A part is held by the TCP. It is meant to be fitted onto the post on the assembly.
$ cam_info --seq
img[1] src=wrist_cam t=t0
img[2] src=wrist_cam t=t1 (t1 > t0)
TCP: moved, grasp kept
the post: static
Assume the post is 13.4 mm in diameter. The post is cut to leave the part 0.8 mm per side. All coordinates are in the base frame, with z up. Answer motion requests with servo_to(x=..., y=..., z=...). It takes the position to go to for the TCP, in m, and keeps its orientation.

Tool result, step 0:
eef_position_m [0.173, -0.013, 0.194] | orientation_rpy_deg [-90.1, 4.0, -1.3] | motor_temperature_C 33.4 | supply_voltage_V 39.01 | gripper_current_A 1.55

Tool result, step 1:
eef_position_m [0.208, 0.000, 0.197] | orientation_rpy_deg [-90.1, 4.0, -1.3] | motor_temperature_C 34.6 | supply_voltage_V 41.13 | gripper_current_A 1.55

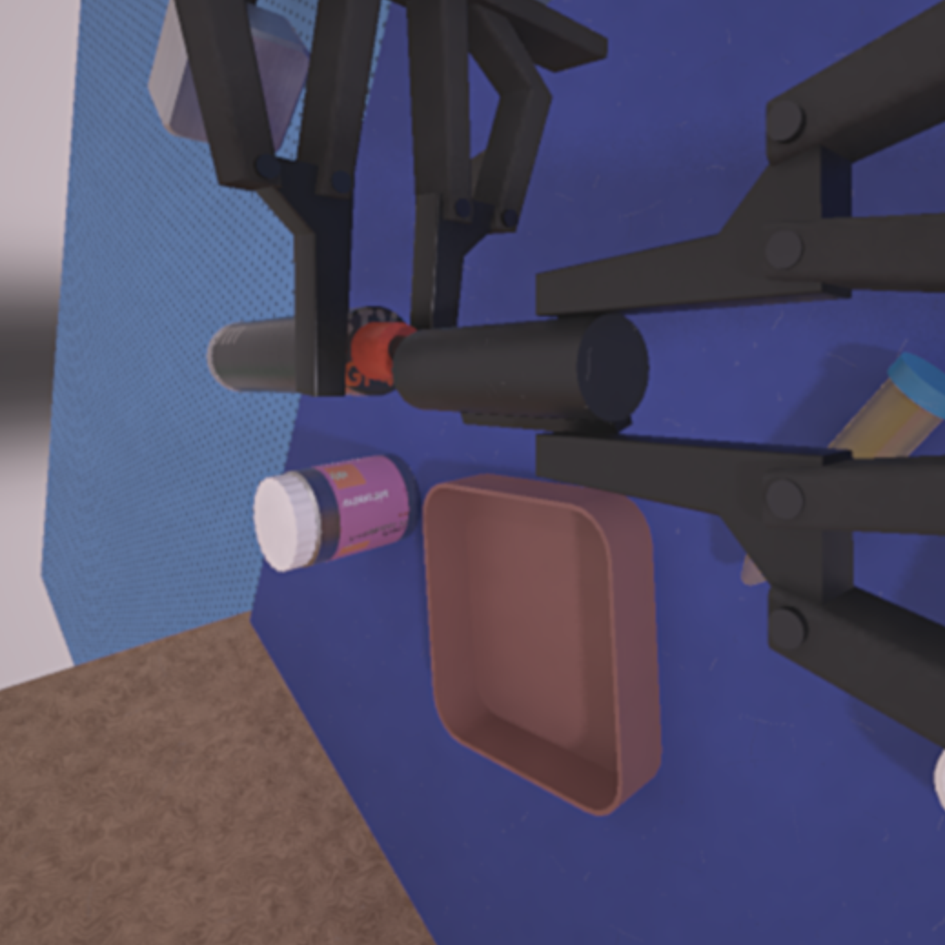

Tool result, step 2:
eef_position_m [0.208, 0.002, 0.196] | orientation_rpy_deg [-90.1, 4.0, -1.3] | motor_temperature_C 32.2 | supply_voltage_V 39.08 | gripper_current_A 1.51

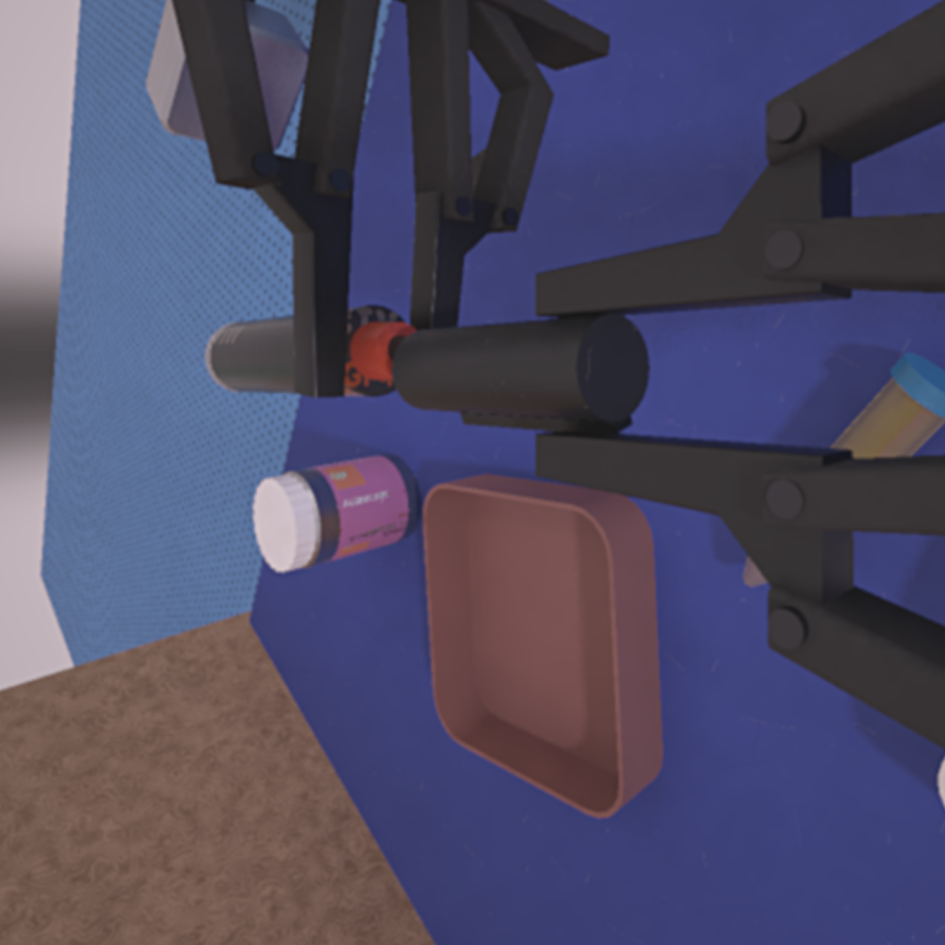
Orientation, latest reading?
[-90.1, 4.0, -1.3]
